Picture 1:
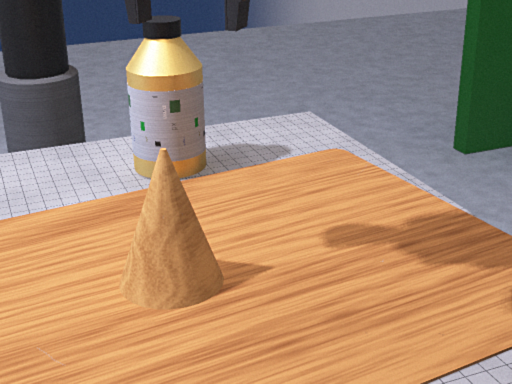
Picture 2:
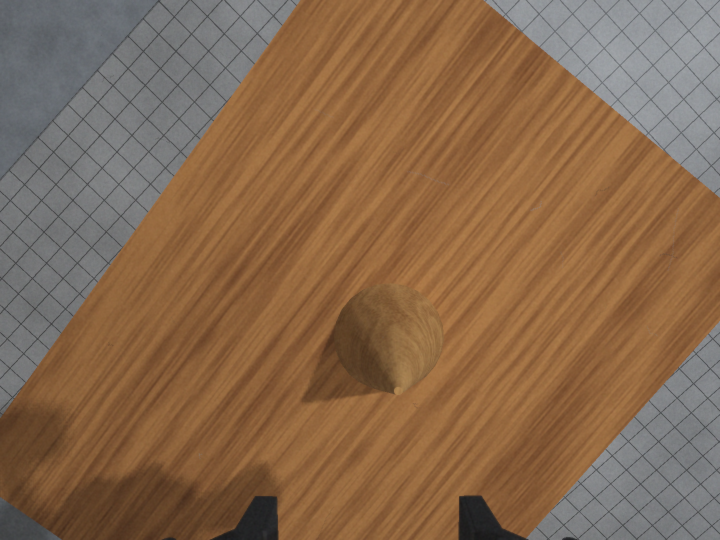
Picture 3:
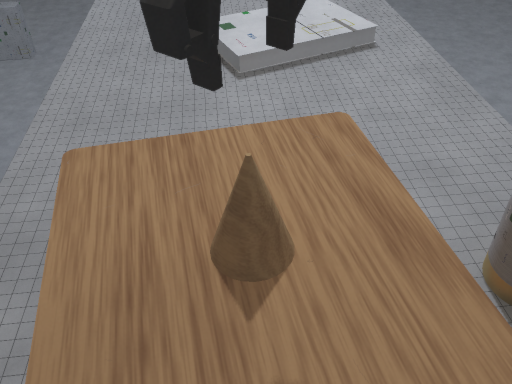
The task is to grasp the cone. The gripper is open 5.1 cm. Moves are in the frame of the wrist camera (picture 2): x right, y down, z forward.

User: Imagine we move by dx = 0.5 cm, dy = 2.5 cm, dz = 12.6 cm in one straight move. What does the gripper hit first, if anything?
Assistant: Nothing

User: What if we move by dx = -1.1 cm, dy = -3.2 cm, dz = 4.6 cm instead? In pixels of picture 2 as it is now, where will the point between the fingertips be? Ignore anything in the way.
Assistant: (336, 372)

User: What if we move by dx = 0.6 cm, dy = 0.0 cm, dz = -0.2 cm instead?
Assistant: (390, 522)

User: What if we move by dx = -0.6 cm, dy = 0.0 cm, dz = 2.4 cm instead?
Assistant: (348, 484)
